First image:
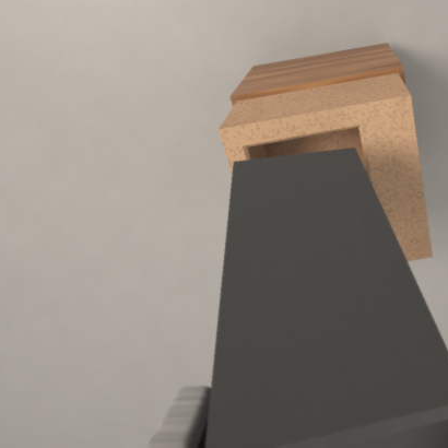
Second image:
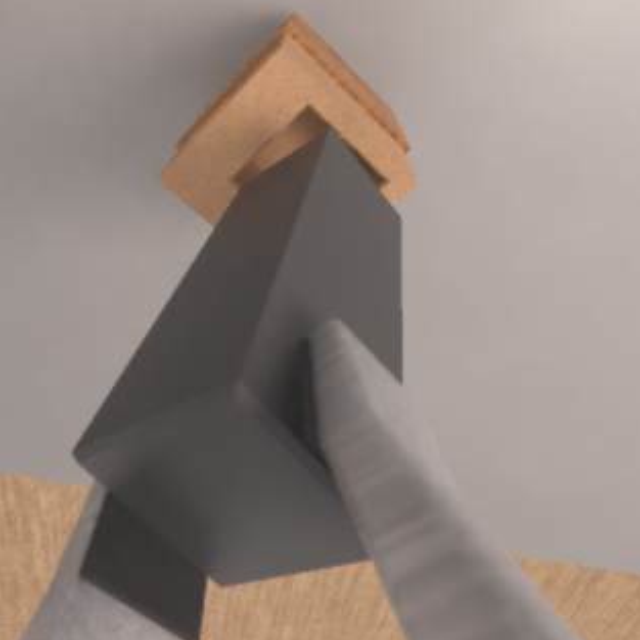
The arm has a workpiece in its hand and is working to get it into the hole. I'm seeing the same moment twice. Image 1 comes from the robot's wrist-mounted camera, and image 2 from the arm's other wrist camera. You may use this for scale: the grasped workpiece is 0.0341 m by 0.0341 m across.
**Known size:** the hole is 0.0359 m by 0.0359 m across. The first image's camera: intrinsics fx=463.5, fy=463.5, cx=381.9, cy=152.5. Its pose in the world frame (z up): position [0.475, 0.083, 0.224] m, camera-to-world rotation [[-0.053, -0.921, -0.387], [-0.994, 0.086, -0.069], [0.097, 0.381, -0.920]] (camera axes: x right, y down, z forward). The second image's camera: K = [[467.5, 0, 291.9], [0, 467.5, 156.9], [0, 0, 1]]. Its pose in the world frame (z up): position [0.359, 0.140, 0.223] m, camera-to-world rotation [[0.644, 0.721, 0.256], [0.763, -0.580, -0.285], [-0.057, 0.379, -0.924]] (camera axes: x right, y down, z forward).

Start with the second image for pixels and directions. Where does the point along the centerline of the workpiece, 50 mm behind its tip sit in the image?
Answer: [283, 320]
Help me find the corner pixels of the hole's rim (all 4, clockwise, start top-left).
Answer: [231, 180], [307, 105], [386, 181], [308, 247]
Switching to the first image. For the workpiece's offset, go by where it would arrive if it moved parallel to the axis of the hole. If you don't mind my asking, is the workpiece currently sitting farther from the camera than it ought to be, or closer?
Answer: closer
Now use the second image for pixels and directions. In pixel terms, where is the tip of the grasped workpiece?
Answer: [320, 199]
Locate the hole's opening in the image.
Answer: [308, 181]
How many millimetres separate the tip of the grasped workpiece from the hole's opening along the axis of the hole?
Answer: 14 mm
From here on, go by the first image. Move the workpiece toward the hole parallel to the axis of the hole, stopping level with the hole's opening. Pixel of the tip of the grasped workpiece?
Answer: [303, 183]
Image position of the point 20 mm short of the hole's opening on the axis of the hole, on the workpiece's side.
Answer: [312, 219]
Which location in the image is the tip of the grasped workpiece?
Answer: [301, 203]
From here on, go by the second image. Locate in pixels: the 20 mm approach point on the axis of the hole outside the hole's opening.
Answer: [306, 210]
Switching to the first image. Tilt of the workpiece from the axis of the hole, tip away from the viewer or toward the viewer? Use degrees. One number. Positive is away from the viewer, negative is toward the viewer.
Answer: -1.7
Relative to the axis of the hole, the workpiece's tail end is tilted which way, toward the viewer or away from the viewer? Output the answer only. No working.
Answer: Away
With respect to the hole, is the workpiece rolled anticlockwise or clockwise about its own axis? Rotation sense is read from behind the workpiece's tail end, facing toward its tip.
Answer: Clockwise
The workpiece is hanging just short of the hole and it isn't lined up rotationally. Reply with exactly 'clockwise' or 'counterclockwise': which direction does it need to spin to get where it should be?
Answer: counterclockwise
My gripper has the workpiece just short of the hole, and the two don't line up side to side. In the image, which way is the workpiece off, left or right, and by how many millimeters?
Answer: Left, 4 mm
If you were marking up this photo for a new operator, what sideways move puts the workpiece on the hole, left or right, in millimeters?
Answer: Right, 4 mm
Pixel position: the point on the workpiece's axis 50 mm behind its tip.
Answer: [321, 327]
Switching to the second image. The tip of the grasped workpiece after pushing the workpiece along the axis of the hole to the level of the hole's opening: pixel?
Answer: [320, 179]
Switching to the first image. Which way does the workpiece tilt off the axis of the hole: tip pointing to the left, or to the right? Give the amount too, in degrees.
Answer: Left, 8.6 deg
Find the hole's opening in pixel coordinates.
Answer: [314, 188]
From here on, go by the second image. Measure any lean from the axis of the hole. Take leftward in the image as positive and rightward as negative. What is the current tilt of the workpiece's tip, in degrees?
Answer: -8.4°
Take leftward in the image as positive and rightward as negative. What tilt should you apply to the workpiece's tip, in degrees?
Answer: 8.4°
